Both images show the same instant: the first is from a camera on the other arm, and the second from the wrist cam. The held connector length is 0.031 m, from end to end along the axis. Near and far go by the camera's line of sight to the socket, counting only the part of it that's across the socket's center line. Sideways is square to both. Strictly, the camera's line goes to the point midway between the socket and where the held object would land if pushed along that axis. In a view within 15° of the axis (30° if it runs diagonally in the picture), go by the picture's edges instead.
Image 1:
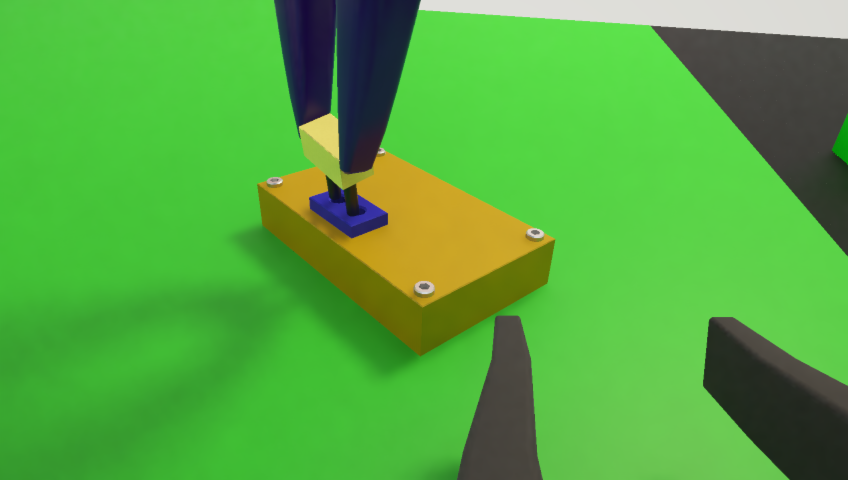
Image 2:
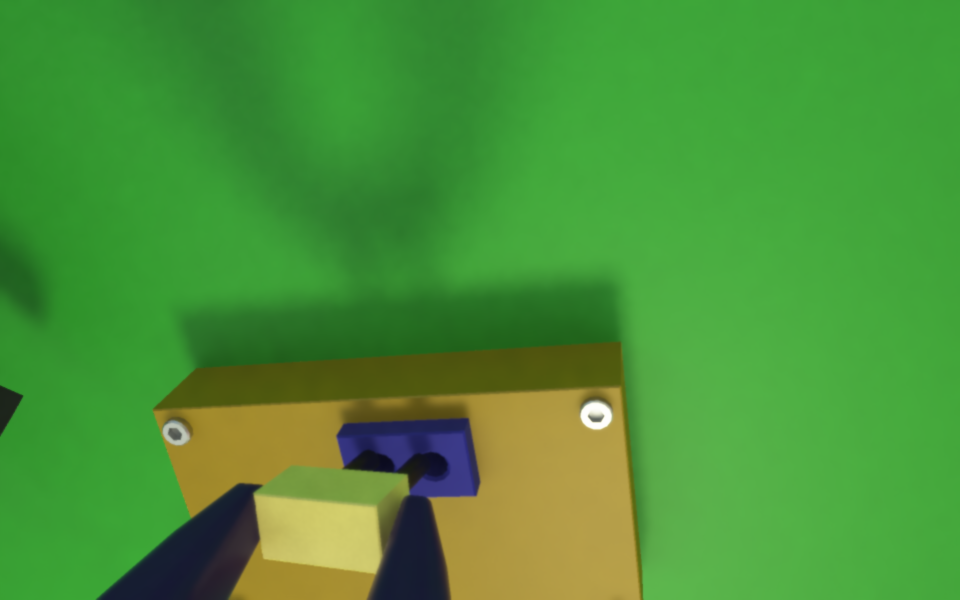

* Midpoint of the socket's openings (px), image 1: (347, 204)
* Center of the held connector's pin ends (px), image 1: (344, 203)
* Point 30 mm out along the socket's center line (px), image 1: (344, 130)
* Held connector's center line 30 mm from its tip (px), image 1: (334, 138)
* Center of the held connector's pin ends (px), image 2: (394, 461)
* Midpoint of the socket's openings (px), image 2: (405, 467)
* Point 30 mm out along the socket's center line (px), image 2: (363, 564)
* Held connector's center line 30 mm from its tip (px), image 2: (320, 530)
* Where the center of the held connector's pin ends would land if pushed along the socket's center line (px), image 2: (396, 457)
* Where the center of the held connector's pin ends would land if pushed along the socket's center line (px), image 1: (344, 207)
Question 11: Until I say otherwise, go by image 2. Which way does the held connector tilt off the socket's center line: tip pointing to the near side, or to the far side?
Far side
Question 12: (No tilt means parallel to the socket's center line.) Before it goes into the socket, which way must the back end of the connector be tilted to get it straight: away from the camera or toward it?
The back end must be tilted 5° away from the camera.
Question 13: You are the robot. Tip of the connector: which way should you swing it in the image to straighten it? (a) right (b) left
b
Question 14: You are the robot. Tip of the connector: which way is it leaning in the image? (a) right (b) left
a
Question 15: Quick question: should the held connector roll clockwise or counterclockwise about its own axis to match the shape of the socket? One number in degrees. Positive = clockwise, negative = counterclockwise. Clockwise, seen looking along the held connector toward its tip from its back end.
-1
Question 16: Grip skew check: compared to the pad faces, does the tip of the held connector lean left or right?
Right
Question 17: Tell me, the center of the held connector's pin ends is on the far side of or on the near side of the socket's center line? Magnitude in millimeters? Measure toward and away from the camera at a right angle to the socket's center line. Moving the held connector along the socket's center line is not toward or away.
Near side, 1.5 mm
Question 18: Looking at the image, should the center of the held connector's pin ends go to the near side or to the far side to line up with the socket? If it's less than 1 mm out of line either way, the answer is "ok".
Far side
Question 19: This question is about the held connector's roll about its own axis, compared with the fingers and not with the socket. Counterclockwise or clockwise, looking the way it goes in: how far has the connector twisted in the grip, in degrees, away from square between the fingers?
counterclockwise, 5 degrees
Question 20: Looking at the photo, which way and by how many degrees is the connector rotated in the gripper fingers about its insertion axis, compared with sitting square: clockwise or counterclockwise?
counterclockwise, 5°
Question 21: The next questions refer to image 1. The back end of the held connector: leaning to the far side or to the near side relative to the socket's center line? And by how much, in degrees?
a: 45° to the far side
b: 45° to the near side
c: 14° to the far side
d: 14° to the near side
d
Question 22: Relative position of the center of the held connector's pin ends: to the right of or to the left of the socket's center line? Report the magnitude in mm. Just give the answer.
Left, 1.3 mm
